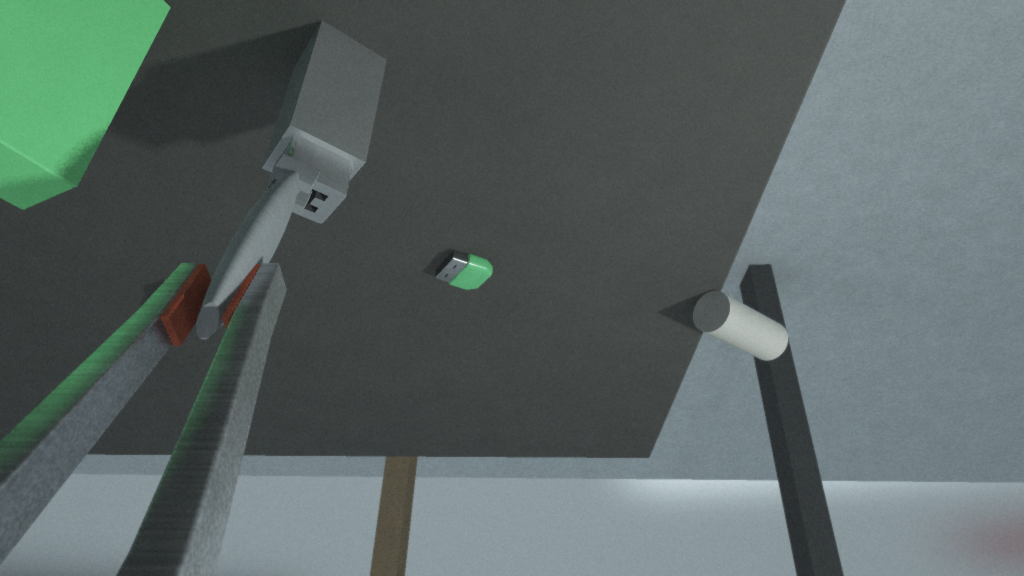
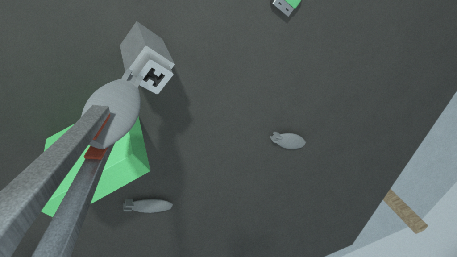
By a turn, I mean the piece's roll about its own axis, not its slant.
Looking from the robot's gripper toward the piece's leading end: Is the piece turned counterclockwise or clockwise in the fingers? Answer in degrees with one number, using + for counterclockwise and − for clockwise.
-29
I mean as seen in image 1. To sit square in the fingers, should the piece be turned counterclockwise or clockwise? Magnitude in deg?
counterclockwise, 29 degrees
